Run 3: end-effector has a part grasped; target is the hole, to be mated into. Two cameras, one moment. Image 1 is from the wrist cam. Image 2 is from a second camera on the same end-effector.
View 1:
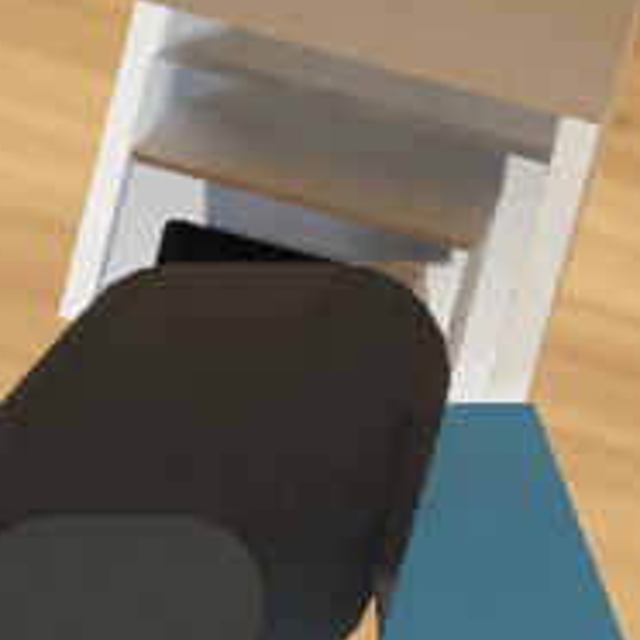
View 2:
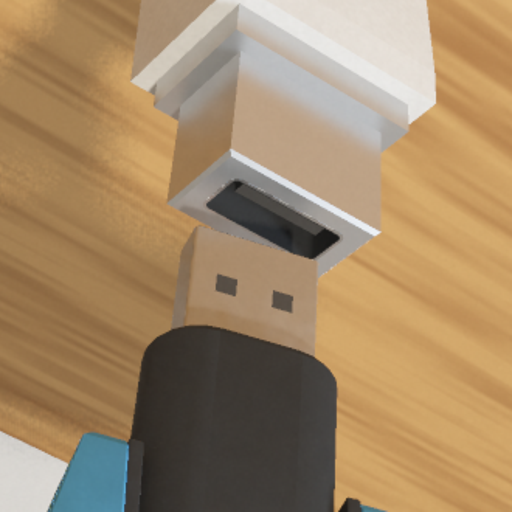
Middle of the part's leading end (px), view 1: (303, 306)
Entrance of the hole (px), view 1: (278, 296)
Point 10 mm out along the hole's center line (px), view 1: (243, 348)
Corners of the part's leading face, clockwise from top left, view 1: (176, 262), (427, 260), (429, 351), (179, 352)
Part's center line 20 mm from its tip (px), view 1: (229, 424)
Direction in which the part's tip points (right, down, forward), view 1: [-0.03, -0.18, 0.98]
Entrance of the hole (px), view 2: (273, 221)
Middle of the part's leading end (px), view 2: (249, 255)
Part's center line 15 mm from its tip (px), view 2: (237, 400)
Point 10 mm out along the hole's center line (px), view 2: (267, 310)
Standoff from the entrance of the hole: 4 mm
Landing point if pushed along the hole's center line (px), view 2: (252, 218)
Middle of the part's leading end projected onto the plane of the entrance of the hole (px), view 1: (316, 285)

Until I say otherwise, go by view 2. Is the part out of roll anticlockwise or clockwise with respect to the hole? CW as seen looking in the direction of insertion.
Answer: Anticlockwise

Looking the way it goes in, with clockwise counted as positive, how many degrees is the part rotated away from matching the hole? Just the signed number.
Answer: -16
